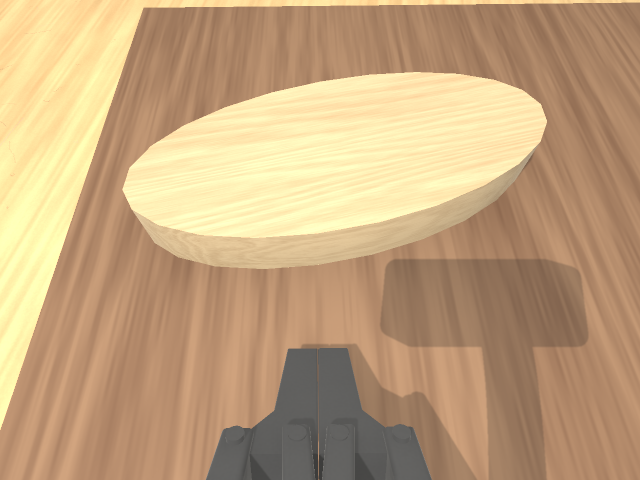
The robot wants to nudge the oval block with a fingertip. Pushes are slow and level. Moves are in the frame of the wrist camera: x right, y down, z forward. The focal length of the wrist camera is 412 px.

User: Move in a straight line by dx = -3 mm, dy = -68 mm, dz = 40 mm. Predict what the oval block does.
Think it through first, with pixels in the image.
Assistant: The push goes from (317, 359) to (312, 175).
In the image, it goes mostly up.
The center of mass is at (345, 163). Projected to the push's height, it's at (344, 167).
The push's line passes left of the center of mass.
Pushing up, left of the center of mass, turns it clockwise.
Answer: It slides, and turns clockwise by about 15° (seen from above).

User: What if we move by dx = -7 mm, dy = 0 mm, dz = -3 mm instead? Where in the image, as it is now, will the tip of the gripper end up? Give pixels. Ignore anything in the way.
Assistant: (295, 362)
